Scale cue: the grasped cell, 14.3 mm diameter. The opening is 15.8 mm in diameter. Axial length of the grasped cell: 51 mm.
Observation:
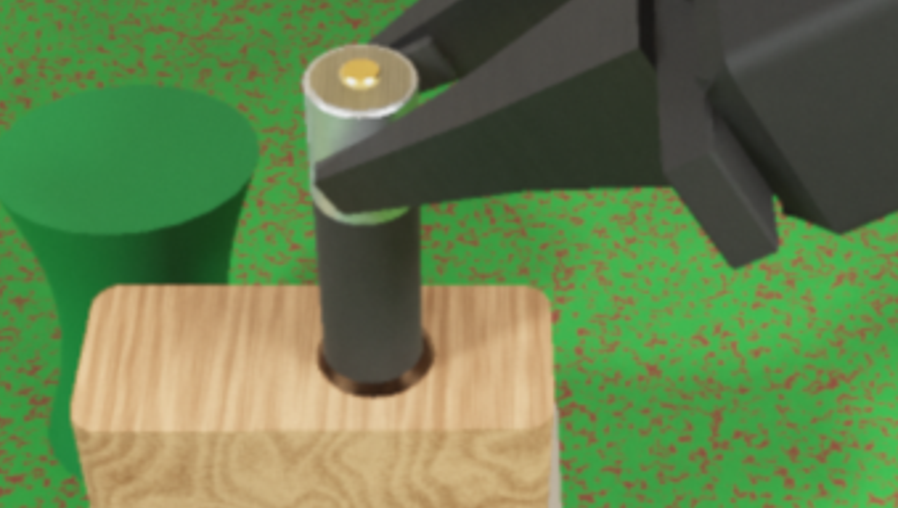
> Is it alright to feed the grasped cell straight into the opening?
Yes. It's lined up and straight, so push it straight in.
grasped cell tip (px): (373, 347)
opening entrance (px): (375, 354)
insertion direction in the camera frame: [-0.07, 0.73, 0.68]
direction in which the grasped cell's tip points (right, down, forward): [-0.07, 0.73, 0.68]
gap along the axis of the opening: 1.3 mm
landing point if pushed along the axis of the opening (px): (373, 353)
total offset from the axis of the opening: 0.3 mm
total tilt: 0°
